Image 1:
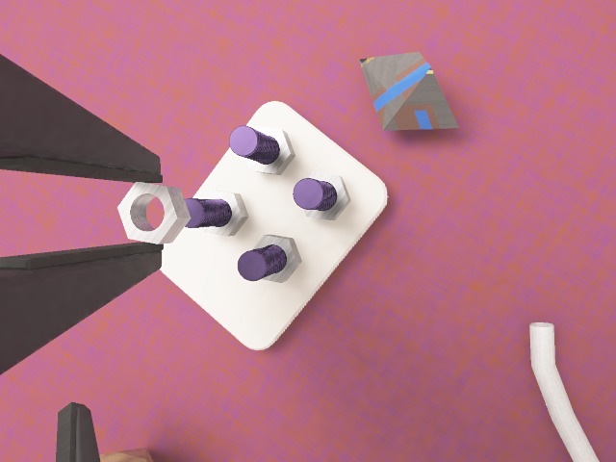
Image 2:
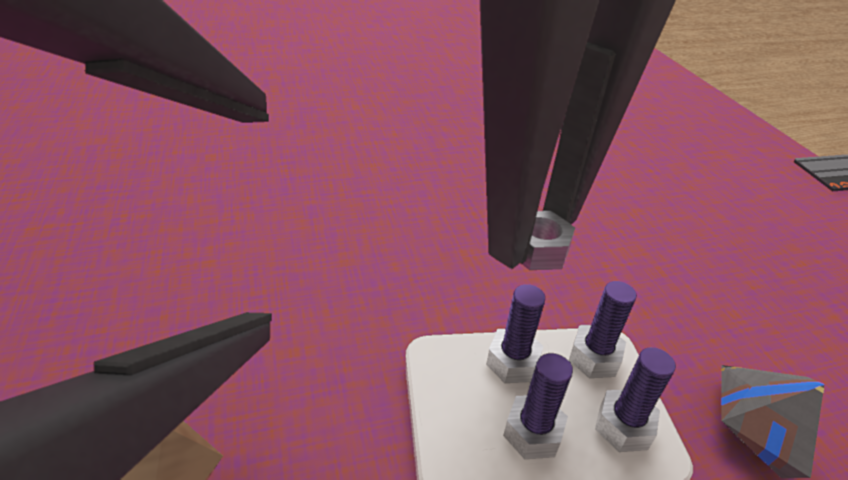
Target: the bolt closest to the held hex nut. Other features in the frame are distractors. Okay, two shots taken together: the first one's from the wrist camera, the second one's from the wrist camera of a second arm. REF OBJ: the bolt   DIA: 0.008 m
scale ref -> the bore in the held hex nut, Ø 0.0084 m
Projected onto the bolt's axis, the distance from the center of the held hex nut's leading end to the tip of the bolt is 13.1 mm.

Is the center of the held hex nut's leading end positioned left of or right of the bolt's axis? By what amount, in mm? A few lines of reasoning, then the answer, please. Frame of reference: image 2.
Leading end at (537, 252), bolt at (529, 294)
Gap along the axis ≈ 13.1 mm
Pushed straight on, it lands at (527, 293)
Its miss has a component of 2.7 px left
Scale that way ≈ 4.23 px/mm
Offset = 2.7 / 4.23 = 0.6 mm
Final answer: 0.6 mm left
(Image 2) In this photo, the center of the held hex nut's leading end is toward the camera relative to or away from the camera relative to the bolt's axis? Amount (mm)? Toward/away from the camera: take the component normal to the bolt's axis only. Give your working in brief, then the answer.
Image 2: leading end at (537, 252), bolt at (529, 294)
Image 1: leading end at (162, 213), bolt at (189, 213)
Let g be the gap along the axis, d the offset away from image 2's camera, and s the offset to the right in image 2
s ≈ -0.6 mm
In image 2 it looks 9.8 mm out along the axis: 0.73 g + 0.69 d = 9.8
In image 1 it looks -0.1 mm across the axis (down is positive): -0.9 d - 0.45 s = -0.1
Solving: g = 13.0 mm, d = 0.4 mm
Final answer: 0.4 mm away
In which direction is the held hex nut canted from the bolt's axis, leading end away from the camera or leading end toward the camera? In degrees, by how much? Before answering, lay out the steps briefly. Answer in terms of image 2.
If it were straight, the held hex nut would be seen about 51° from end-on
It's seen about 53° from end-on
Its tail end leans 53 - 51 = 2° away from the camera, so its leading end points toward the camera
Final answer: 2° toward
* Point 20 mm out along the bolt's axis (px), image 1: (150, 213)
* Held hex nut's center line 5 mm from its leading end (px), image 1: (151, 212)
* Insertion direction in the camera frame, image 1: [0.21, -0.04, 0.98]
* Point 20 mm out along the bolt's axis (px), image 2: (546, 230)
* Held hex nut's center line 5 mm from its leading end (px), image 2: (541, 234)
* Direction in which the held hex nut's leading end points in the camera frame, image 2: [-0.05, 0.79, 0.61]
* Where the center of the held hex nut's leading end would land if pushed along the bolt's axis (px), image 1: (186, 212)
